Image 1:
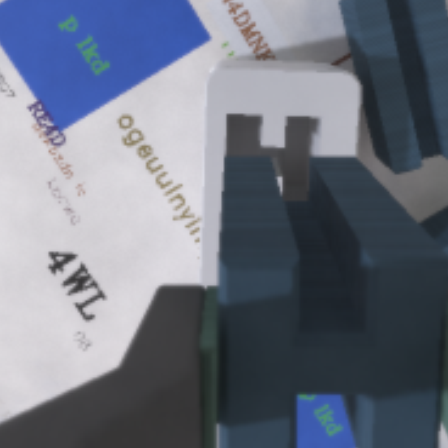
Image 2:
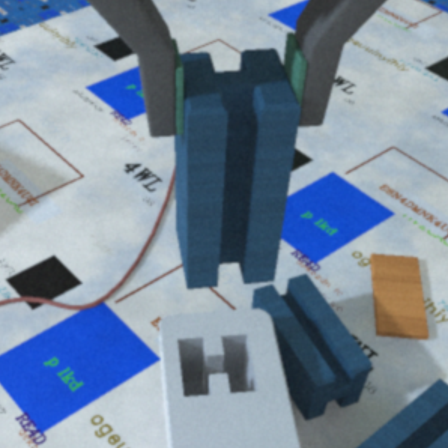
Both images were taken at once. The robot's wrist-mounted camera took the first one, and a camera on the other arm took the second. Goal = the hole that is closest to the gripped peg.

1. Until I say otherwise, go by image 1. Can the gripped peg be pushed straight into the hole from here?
No. Twist the gripped peg 2 degrees clockwise, as seen from its tail end. Then guide it straight in.
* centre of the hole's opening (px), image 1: (272, 161)
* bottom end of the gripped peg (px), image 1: (288, 217)
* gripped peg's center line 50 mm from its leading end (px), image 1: (315, 308)
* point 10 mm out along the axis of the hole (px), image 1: (273, 168)
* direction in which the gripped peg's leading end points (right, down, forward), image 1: [0.00, -0.16, 0.99]
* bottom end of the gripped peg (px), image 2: (223, 257)
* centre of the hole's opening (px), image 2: (216, 364)
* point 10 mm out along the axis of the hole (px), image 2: (217, 350)
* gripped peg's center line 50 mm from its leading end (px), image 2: (231, 135)
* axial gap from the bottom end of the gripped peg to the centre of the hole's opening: 64.1 mm
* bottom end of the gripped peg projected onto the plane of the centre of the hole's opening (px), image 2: (217, 364)
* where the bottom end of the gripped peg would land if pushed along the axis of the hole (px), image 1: (272, 161)
